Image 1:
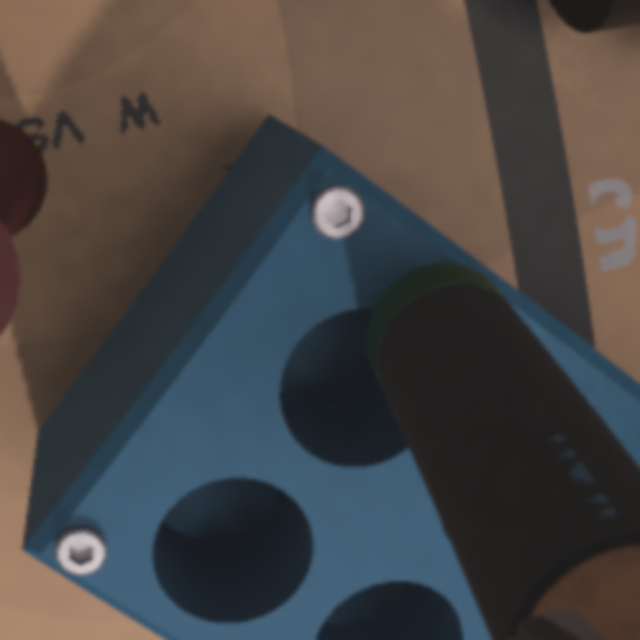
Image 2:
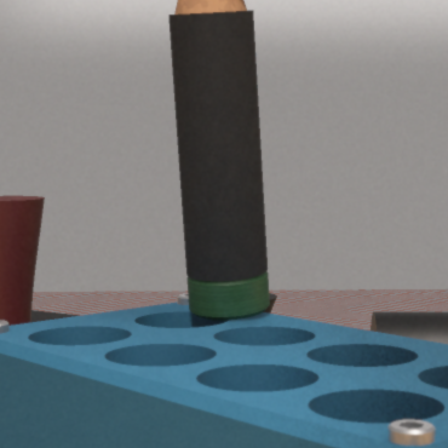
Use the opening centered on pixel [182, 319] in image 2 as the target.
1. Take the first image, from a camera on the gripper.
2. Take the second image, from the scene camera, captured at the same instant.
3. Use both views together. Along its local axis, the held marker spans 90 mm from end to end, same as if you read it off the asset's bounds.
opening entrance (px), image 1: (361, 389)
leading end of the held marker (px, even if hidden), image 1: (436, 330)
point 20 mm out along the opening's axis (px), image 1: (398, 442)
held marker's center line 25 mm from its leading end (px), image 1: (488, 415)
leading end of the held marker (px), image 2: (229, 310)
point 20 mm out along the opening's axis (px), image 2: (181, 228)
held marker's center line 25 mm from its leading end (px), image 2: (222, 200)
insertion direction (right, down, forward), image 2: [0.00, 1.00, 0.07]
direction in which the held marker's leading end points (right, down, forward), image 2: [0.05, 0.98, 0.18]
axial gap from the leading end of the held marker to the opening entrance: 1.1 mm
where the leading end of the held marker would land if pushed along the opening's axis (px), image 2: (229, 315)
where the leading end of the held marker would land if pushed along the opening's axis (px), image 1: (434, 328)
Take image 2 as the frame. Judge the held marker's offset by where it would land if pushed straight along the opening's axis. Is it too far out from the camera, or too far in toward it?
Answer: Too far out from the camera, 5.1 mm.
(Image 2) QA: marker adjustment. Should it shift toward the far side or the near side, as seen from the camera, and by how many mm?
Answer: Near side, 5.1 mm
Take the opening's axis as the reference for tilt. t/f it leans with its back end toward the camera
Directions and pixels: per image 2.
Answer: true
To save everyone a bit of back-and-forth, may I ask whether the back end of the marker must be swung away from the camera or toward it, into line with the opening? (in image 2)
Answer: Away
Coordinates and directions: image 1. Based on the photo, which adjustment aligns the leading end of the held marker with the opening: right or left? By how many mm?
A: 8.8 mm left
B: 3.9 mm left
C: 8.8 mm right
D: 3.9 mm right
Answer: A
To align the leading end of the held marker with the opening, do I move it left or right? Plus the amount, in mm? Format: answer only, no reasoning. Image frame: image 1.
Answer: left, 8.8 mm
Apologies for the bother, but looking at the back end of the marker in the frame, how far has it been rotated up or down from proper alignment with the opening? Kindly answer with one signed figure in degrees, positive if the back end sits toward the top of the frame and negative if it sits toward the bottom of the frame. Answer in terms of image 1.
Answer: -7°
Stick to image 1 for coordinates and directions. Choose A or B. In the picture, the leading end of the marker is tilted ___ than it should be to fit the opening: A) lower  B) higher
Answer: B
